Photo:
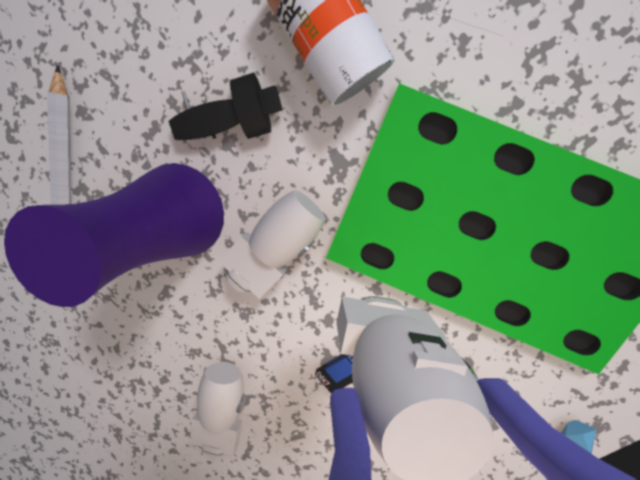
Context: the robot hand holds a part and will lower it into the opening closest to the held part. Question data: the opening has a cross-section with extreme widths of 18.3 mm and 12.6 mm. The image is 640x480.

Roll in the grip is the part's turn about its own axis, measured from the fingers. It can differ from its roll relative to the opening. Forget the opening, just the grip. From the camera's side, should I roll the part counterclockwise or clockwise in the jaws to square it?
counterclockwise

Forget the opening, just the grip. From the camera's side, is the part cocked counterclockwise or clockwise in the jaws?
clockwise

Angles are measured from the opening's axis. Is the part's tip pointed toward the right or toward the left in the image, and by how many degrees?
Toward the left, 11°

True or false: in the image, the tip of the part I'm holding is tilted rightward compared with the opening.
False

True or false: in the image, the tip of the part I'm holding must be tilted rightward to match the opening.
True

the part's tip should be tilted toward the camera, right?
yes

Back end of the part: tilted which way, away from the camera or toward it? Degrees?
Toward the camera, 3°

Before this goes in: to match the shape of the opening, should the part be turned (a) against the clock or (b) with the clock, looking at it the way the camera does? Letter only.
b

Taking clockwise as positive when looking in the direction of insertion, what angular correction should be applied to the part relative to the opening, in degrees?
11°

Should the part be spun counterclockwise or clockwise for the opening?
Clockwise
